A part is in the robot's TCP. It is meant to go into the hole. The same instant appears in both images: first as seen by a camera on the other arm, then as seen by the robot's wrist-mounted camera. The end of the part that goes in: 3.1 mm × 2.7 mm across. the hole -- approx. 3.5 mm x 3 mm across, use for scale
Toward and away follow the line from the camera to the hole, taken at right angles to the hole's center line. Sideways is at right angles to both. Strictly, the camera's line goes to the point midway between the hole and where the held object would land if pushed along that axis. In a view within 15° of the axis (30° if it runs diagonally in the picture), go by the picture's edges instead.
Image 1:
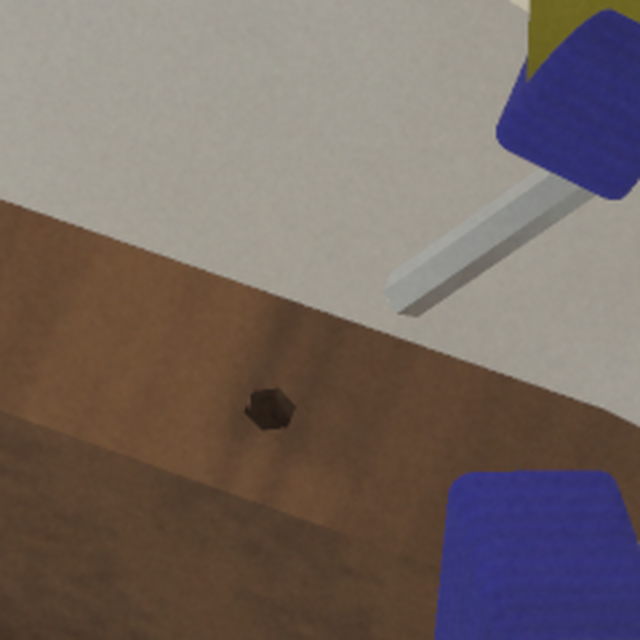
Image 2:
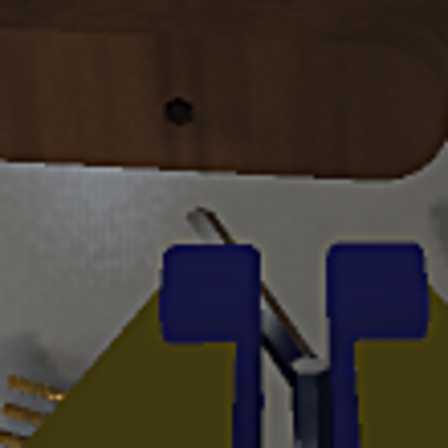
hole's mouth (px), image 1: (270,409)
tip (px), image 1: (401,296)
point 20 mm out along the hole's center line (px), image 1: (310,242)
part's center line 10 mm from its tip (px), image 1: (507,223)
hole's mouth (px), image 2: (179,112)
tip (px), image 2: (199,221)
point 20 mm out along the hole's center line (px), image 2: (132,209)
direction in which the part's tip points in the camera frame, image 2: [-0.28, -0.40, 0.87]
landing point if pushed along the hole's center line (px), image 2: (239,125)
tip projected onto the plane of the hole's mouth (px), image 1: (355,455)
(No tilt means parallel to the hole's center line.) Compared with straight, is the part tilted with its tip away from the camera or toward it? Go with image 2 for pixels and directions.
It's tilted with its tip away from the camera.
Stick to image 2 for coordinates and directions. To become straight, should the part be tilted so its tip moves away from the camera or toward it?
It should be tilted so its tip moves toward the camera.
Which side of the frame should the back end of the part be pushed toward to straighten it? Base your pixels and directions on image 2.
Left
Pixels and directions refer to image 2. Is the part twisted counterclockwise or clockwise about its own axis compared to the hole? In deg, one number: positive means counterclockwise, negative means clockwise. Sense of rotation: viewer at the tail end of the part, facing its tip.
-1.6
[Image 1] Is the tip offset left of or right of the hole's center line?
right
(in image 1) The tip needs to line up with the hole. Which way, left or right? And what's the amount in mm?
6.1 mm left
